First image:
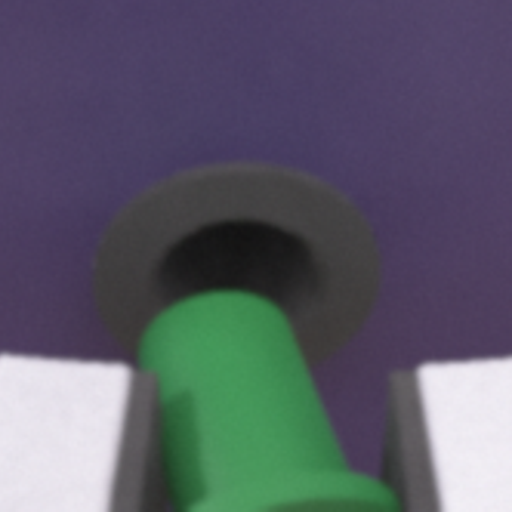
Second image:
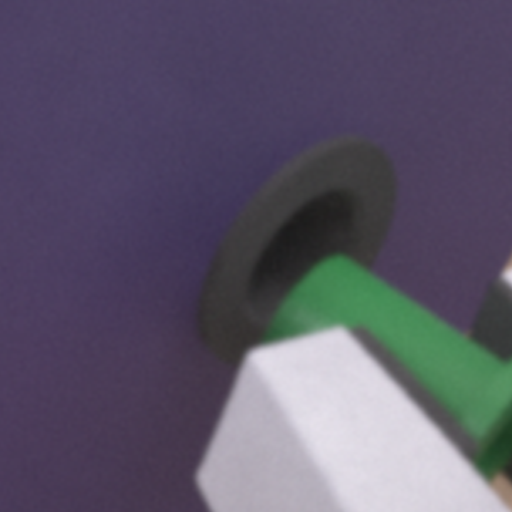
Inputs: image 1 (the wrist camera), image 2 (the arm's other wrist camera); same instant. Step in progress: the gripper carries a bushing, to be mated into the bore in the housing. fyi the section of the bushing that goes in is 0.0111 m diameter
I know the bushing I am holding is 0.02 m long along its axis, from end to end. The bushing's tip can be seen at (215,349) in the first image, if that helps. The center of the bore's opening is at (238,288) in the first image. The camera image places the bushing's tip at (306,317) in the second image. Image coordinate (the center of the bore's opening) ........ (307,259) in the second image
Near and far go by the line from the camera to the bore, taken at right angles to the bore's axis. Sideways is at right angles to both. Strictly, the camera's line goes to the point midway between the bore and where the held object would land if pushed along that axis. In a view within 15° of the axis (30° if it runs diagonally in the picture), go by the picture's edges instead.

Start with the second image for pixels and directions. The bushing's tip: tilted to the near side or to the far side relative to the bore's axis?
Near side
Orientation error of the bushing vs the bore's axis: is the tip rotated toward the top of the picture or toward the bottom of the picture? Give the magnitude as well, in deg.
Down, 5 deg
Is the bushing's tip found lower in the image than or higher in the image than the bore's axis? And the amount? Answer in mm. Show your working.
Tip at (306,317), bore at (307,259)
Gap along the axis ≈ 3.6 mm
Pushed straight in, it lands at (280,294)
Its miss has a component of 43.3 px toward the bottom of the picture
Scale that way ≈ 12.58 px/mm
Offset = 43.3 / 12.58 = 3.4 mm
So: Lower, 3.4 mm
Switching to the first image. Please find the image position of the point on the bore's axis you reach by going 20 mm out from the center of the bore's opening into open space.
(265,497)
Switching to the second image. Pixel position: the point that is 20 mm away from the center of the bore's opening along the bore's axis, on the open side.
(469,398)
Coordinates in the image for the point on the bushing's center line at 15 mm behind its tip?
(440,416)
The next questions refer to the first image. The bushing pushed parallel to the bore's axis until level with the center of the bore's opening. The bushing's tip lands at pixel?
(212,317)
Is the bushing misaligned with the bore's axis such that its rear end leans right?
Yes
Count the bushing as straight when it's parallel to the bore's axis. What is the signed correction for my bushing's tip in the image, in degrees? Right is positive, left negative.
8°
